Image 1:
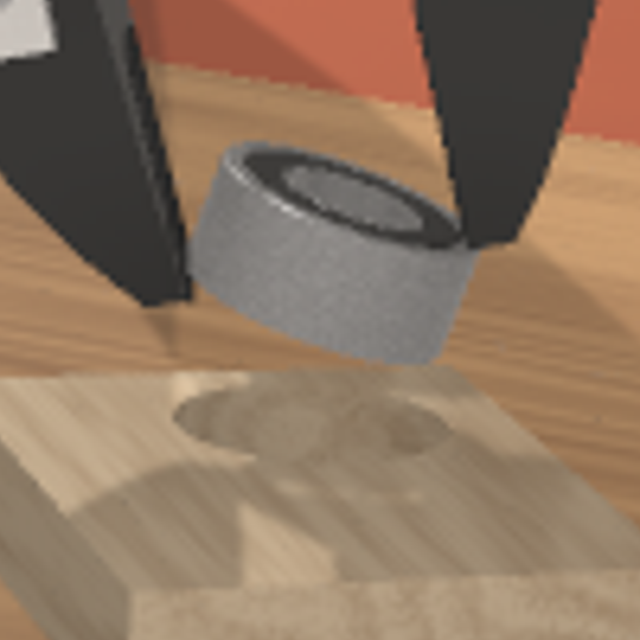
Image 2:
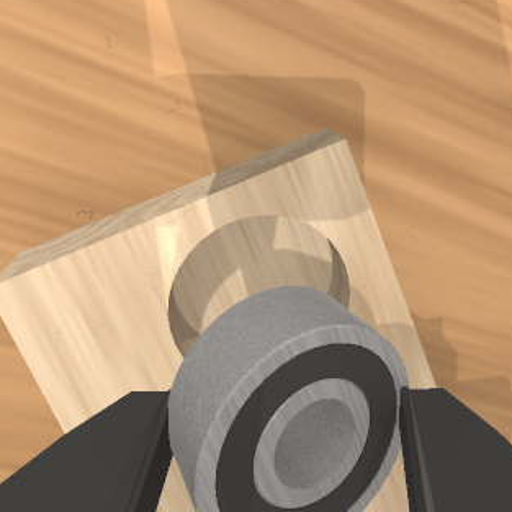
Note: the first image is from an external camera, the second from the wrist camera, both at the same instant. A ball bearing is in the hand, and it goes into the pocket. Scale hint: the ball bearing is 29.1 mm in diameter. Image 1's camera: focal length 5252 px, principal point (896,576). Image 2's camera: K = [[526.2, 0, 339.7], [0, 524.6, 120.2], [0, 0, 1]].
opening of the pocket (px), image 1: (312,422)
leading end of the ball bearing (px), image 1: (313,305)
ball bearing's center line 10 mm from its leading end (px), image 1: (345,220)
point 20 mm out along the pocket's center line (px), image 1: (322,244)
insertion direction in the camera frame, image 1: [-0.09, 0.95, 0.30]
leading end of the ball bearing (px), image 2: (272,387)
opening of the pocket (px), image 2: (262,302)
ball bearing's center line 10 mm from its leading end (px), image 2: (306,430)
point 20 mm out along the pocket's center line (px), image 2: (280,371)
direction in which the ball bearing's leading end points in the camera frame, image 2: [-0.52, -0.11, 0.85]
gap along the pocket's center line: 14.6 mm
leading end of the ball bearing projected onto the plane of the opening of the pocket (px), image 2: (261,334)
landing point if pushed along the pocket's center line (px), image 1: (306,436)

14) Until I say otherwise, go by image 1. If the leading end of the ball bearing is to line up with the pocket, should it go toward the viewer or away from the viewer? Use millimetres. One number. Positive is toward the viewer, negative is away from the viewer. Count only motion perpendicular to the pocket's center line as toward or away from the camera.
-5.5

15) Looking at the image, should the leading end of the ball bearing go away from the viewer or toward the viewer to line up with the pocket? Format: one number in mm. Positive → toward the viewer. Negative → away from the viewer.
-5.5

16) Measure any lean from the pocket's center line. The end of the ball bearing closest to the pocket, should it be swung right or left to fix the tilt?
It should be swung right.

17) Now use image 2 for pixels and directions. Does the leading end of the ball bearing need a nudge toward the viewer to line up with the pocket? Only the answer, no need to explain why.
yes

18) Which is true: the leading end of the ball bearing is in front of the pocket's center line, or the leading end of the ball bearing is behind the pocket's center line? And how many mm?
behind, 5.3 mm
